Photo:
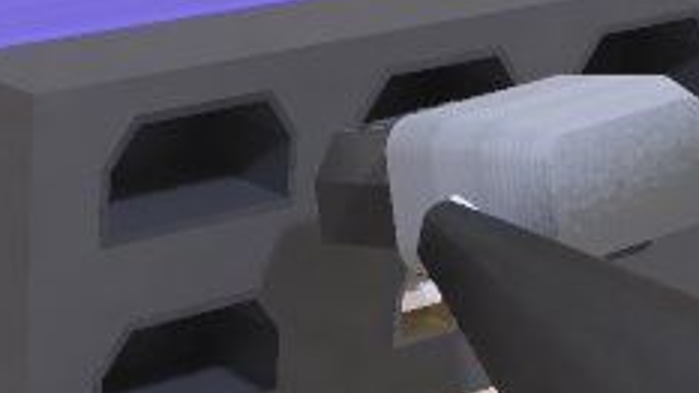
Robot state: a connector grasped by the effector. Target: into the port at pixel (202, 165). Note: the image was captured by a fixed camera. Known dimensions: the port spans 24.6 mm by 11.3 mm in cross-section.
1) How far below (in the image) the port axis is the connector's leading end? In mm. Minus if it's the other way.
-6.9

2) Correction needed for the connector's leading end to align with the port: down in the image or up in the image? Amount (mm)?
6.9 mm down

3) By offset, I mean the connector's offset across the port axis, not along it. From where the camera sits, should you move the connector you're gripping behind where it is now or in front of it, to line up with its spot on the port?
In front

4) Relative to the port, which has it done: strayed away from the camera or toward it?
away

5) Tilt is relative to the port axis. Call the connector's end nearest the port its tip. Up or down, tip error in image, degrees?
Down 11°

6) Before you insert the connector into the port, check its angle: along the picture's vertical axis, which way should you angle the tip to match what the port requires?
Up

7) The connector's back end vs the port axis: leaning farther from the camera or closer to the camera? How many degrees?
7 degrees closer

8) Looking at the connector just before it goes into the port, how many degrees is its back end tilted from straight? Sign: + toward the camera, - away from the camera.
+7°

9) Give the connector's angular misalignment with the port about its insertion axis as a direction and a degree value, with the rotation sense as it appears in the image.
anticlockwise 3 deg

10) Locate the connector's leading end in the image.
(399, 167)

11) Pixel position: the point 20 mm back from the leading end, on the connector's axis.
(536, 173)

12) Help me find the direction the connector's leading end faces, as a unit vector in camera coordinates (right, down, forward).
[-0.66, -0.05, 0.75]

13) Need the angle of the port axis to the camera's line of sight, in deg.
44

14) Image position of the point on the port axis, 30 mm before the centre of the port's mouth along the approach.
(407, 243)

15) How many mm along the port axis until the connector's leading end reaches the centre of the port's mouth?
11.8 mm

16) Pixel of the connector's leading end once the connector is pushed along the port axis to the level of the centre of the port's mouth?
(322, 139)
